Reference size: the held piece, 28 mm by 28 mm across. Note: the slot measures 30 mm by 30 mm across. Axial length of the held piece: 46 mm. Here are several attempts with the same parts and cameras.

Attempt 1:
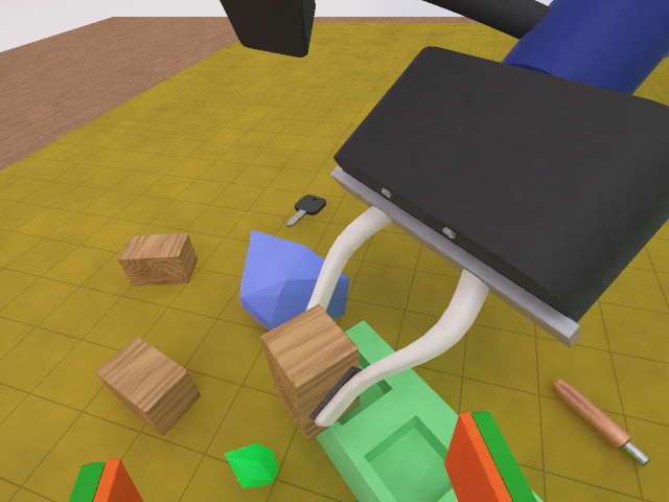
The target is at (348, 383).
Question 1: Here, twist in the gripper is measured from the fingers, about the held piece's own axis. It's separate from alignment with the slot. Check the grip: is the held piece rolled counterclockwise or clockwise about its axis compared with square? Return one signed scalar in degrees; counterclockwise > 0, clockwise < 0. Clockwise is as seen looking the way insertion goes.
0

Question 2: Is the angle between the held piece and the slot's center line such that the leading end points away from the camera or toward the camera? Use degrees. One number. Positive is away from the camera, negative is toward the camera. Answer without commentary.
0

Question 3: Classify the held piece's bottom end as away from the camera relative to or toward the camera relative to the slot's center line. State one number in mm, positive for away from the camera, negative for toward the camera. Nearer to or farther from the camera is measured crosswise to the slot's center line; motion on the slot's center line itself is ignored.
-7.4

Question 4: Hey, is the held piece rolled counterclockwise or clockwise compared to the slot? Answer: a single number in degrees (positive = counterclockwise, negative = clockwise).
0

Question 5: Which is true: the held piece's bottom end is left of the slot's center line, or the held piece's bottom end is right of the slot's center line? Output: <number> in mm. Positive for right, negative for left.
-15.6
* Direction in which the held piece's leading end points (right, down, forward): [0.05, 0.75, 0.66]

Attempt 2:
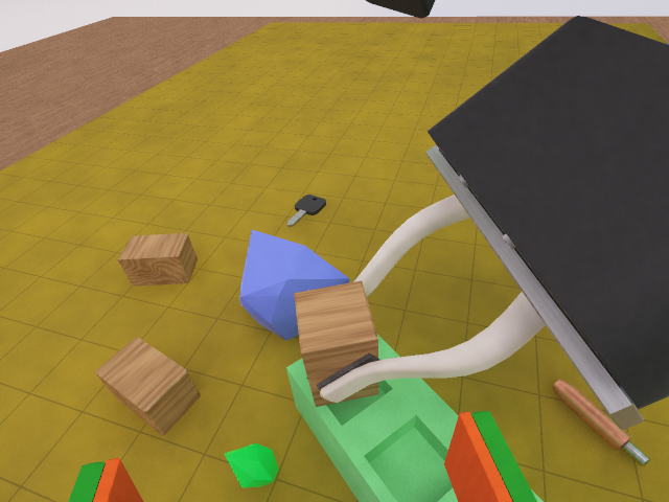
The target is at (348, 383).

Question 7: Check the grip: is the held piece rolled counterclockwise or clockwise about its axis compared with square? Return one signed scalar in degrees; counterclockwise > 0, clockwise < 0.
0

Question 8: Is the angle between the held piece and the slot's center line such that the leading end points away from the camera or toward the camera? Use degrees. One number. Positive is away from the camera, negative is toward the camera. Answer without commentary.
4

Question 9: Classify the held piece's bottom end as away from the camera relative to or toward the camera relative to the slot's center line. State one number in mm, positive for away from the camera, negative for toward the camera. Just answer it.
-1.8

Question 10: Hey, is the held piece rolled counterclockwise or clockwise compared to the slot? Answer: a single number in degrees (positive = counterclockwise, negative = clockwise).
-26

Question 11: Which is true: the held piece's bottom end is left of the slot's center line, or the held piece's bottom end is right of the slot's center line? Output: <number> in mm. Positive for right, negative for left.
-2.8
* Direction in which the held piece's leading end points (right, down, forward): [0.08, 0.71, 0.70]

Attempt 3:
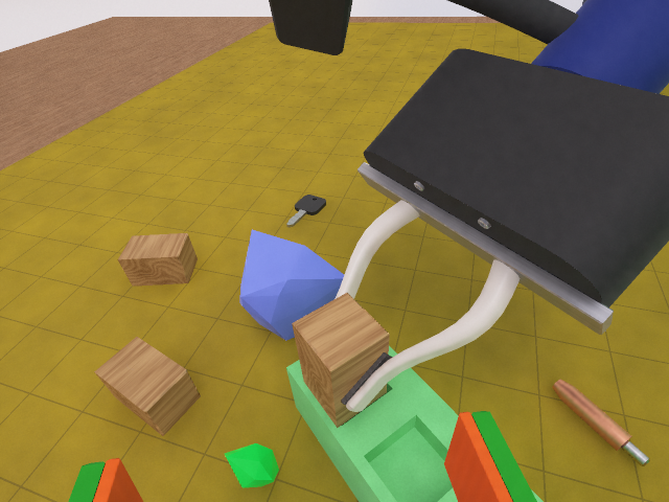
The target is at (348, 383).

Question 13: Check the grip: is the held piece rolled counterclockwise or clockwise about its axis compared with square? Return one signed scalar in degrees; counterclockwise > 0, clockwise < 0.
0

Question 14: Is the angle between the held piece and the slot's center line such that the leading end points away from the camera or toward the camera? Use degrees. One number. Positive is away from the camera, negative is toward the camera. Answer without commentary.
0

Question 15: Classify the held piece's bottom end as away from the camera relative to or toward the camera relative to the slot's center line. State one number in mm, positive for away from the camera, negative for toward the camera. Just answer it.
-3.6

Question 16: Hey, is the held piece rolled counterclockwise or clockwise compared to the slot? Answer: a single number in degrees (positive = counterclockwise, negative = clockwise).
0

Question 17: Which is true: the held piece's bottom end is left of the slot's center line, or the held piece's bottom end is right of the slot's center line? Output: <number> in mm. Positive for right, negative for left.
-2.2
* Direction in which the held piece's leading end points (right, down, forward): [0.06, 0.75, 0.65]

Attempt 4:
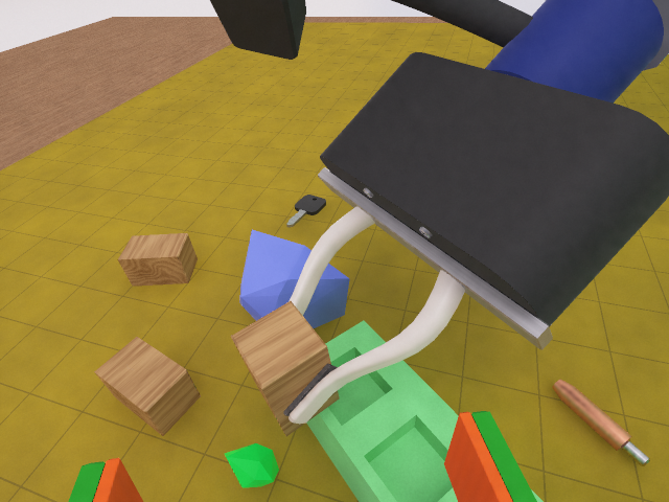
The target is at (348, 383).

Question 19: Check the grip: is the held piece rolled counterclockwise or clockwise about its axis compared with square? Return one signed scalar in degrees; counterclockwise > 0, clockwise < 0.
0

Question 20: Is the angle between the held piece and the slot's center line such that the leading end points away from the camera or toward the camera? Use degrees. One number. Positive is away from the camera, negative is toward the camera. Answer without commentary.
3

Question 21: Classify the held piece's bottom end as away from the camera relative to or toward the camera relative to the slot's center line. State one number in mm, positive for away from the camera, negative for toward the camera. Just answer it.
-3.3

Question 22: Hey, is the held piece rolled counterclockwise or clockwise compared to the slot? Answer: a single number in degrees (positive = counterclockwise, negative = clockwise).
-1

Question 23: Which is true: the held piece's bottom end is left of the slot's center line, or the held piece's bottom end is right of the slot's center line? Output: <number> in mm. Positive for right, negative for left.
-24.5
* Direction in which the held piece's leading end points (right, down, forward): [0.11, 0.71, 0.70]
